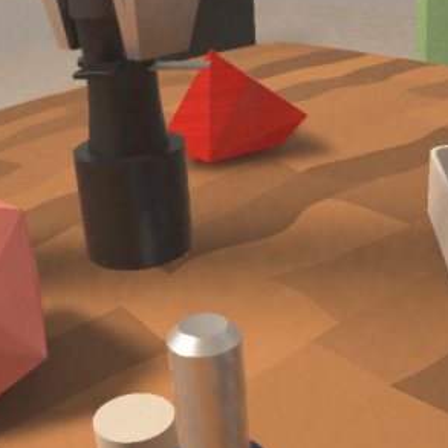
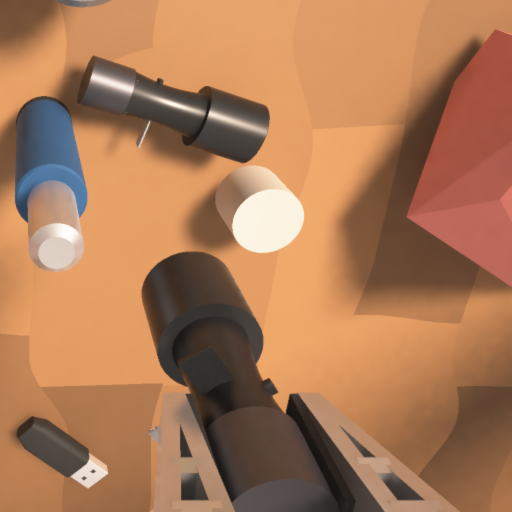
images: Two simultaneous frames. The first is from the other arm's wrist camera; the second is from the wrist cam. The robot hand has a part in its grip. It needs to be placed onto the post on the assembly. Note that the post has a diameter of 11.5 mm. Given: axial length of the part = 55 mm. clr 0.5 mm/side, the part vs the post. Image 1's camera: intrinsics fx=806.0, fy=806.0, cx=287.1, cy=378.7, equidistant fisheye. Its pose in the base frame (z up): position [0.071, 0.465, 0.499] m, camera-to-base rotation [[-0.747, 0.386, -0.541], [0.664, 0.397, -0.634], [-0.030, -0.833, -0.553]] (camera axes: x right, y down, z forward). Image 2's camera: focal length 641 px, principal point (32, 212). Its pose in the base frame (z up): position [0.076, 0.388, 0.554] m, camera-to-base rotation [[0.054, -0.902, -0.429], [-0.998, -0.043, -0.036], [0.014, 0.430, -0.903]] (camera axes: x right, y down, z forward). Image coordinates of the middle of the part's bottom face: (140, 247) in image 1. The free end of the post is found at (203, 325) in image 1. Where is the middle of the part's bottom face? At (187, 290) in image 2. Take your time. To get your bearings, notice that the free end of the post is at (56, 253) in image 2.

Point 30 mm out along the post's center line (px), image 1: (185, 130)
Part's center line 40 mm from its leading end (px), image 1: (117, 22)
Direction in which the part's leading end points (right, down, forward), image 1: [0.02, 0.83, 0.56]
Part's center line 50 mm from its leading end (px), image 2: (267, 489)
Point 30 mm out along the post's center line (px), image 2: (65, 343)
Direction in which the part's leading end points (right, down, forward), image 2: [0.00, -0.43, 0.90]
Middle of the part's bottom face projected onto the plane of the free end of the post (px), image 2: (184, 285)
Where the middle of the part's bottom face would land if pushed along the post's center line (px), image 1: (141, 258)
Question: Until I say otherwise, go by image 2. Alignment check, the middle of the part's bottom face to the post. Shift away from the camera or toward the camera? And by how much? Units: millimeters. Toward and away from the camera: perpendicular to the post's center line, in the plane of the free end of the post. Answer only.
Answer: Toward, 15 mm
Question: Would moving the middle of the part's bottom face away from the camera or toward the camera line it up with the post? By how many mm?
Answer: Toward, 15 mm
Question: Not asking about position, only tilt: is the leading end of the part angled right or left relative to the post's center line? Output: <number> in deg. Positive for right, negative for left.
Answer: 1
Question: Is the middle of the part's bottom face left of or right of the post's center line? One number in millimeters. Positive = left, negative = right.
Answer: -24
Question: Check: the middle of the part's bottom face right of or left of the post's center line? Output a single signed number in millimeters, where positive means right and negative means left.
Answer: 24
